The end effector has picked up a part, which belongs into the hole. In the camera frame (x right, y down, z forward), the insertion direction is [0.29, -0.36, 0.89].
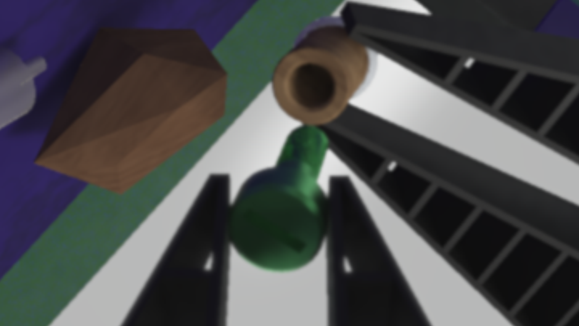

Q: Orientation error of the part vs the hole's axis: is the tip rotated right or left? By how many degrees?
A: 5° left

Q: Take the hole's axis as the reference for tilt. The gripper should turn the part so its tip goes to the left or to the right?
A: So the tip goes to the right.

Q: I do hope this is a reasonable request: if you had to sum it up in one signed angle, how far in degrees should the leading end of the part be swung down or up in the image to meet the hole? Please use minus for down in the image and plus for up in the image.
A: -4°

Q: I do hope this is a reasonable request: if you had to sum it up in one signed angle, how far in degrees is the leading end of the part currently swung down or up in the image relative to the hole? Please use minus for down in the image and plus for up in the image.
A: +4°

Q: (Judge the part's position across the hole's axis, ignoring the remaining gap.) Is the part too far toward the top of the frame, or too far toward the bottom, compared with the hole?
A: Too far toward the bottom

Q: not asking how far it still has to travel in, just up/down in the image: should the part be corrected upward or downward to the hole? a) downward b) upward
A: b
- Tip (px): [306, 144]
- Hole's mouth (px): [310, 86]
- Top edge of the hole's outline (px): [310, 63]
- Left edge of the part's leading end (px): [285, 143]
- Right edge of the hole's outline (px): [332, 88]
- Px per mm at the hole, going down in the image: 5.1
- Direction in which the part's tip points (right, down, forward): [0.20, -0.43, 0.88]
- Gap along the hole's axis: 12.4 mm
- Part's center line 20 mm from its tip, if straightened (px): [278, 181]
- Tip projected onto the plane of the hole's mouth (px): [321, 124]
